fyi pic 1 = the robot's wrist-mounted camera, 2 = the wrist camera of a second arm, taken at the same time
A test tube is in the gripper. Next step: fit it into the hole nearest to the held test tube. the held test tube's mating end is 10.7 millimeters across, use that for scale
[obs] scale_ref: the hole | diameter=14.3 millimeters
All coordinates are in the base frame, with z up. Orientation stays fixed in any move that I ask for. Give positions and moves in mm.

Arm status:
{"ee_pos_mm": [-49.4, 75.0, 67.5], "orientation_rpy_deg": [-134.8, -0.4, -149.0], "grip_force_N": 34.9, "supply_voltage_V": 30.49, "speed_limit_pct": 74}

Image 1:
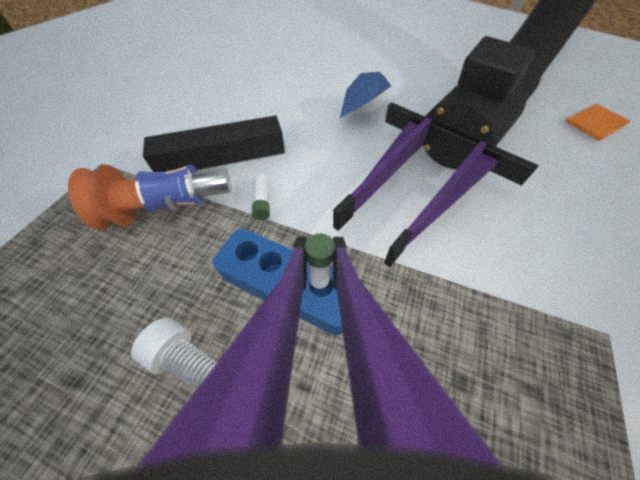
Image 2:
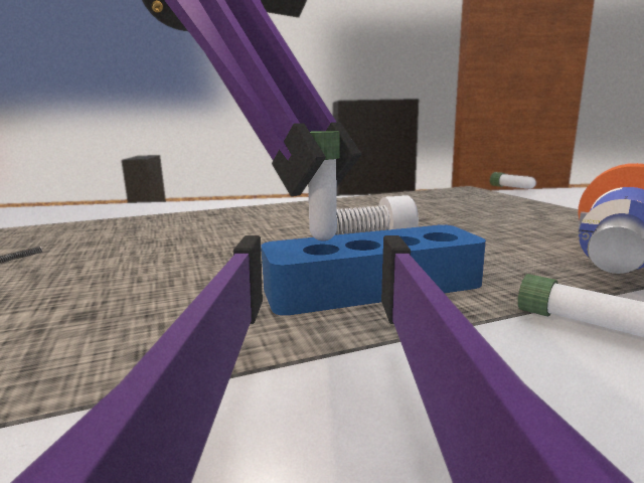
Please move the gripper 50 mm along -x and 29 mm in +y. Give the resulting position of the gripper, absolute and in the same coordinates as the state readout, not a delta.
[-99.4, 104.0, 67.5]
